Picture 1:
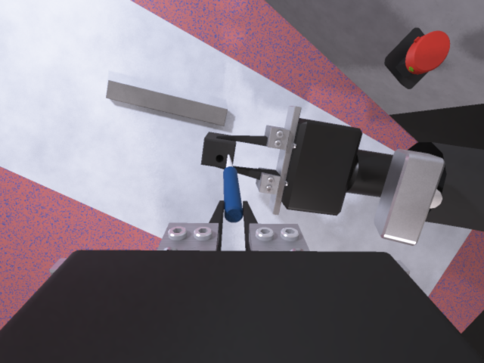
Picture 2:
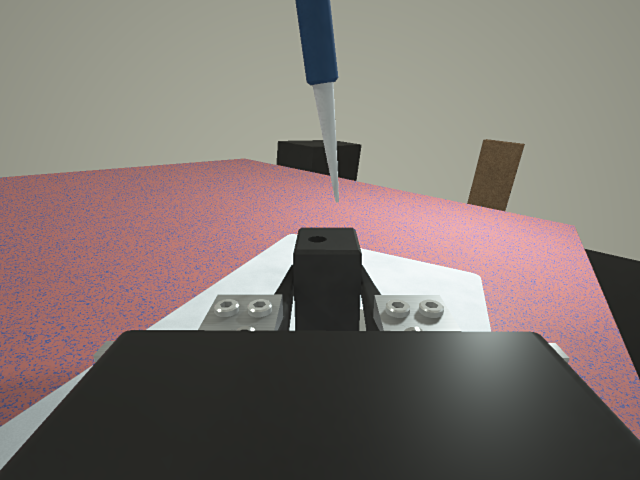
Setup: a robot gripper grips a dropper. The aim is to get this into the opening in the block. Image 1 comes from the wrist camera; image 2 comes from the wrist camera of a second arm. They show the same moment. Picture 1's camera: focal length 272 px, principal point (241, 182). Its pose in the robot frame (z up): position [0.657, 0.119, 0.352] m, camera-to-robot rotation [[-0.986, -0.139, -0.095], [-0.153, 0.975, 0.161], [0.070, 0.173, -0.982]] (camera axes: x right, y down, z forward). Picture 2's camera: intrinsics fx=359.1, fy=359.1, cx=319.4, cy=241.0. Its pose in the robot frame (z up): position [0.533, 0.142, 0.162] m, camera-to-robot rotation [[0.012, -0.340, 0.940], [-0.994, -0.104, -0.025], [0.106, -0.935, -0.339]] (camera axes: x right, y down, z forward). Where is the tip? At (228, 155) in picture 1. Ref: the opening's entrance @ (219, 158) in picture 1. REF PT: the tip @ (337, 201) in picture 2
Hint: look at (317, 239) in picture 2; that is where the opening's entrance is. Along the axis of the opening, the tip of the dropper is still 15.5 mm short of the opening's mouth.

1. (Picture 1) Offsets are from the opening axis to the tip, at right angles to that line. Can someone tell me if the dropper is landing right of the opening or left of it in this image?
It's landing right of it.
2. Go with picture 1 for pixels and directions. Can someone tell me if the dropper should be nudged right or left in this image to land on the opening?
It should be nudged left.
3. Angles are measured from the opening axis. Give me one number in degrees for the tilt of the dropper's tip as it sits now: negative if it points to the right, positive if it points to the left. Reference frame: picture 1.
+1.6°
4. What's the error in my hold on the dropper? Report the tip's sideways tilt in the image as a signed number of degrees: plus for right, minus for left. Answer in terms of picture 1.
-1.6°
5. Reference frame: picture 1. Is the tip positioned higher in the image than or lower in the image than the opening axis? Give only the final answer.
higher
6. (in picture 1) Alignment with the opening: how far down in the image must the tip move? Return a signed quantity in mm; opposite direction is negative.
+6
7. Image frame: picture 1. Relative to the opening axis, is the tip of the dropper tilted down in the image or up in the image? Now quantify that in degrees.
7.9 degrees up
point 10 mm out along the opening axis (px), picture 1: (219, 161)
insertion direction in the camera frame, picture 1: [-0.04, -0.28, 0.96]
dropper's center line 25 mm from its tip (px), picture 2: (327, 123)
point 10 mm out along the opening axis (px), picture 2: (317, 212)
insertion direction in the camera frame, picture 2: [0.00, 0.94, 0.33]
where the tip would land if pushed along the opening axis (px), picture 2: (336, 245)
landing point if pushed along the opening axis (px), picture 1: (228, 152)
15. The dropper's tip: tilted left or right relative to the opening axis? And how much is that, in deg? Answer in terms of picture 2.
7.5 degrees right
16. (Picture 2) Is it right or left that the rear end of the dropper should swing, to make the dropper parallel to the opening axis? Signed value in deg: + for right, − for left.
+7.5
